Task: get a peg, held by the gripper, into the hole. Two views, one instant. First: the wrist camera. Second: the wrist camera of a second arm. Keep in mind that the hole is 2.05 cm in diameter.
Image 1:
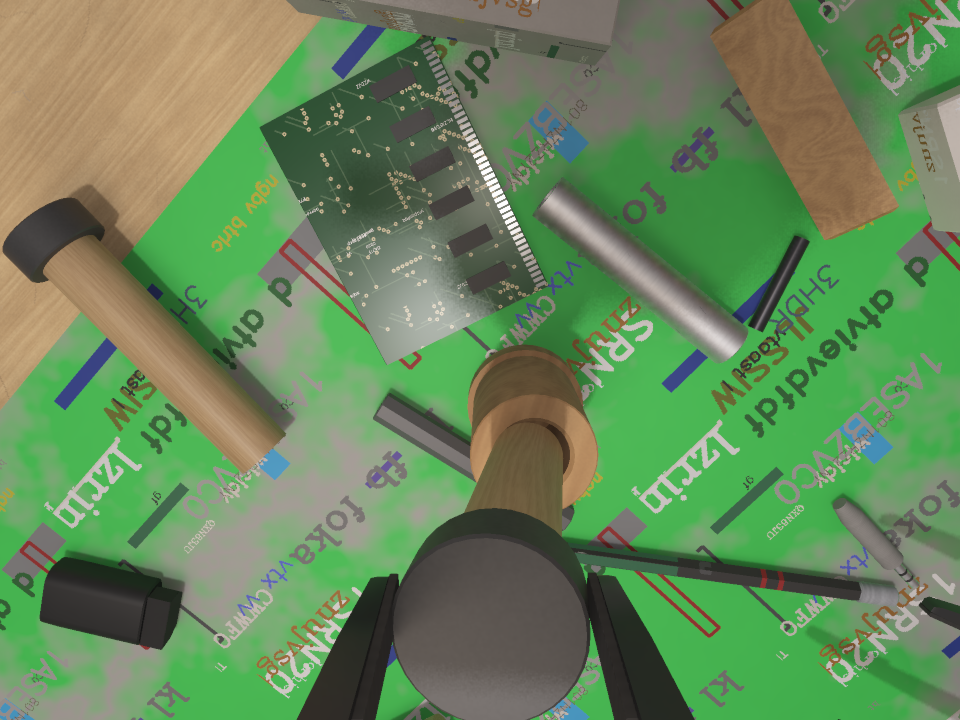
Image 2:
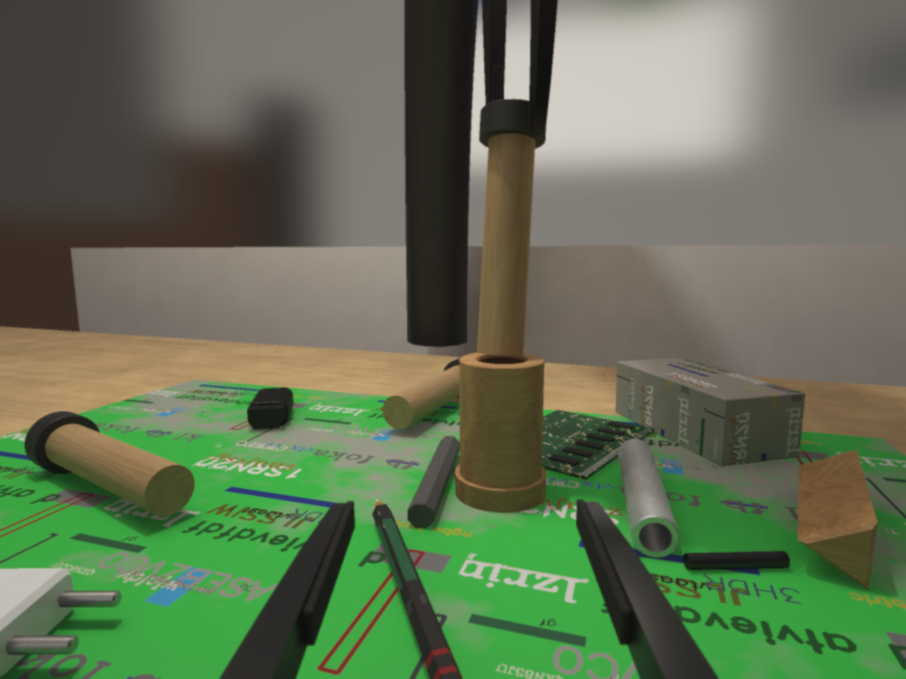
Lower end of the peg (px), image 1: (527, 457)
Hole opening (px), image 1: (534, 456)
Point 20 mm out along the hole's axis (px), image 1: (538, 484)
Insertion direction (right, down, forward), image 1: [0.02, -0.22, 0.98]
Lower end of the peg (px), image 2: (500, 354)
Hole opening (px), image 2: (501, 358)
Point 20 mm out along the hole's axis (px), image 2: (502, 312)
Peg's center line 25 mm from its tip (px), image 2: (503, 296)
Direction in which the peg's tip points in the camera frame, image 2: [-0.05, 1.00, 0.02]
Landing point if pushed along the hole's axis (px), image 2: (500, 358)
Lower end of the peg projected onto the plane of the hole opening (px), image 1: (526, 455)

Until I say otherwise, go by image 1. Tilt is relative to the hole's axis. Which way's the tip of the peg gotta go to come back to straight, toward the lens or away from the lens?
Toward

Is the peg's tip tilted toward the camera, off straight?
No.

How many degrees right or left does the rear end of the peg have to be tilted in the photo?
5° right.

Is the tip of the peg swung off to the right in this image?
Yes.

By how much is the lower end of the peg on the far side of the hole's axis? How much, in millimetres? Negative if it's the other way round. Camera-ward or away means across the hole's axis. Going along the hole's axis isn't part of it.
-0.7

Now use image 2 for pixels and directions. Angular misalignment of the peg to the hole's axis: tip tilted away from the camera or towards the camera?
Towards
